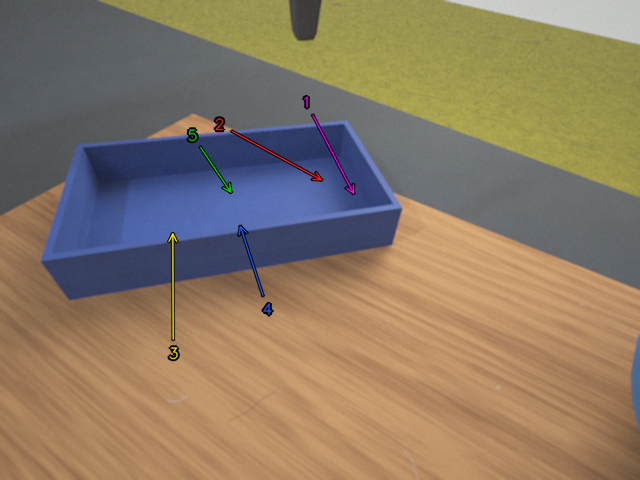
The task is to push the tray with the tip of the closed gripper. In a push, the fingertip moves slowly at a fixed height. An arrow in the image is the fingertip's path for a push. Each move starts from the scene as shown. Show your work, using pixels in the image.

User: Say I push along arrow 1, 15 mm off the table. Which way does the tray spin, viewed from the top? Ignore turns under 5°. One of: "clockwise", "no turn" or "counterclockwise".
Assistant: Center of mass: (234, 201)
Path: (312, 115) to (353, 193)
Looking along the push, its line passes 78 mm left of the center of mass.
Pushing on the left turns it clockwise.
Answer: clockwise

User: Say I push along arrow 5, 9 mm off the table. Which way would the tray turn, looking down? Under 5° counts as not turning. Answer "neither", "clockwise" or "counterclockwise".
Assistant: Center of mass: (234, 201)
Path: (200, 147) to (230, 192)
Looking along the push, its line passes 2 mm left of the center of mass.
That leaves almost no lever to turn it.
Answer: neither

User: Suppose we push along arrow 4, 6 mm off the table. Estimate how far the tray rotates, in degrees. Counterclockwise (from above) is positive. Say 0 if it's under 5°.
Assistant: Center of mass: (234, 201)
Path: (262, 295) to (240, 226)
Looking along the push, its line passes 1 mm left of the center of mass.
That leaves almost no lever to turn it.
Answer: 0
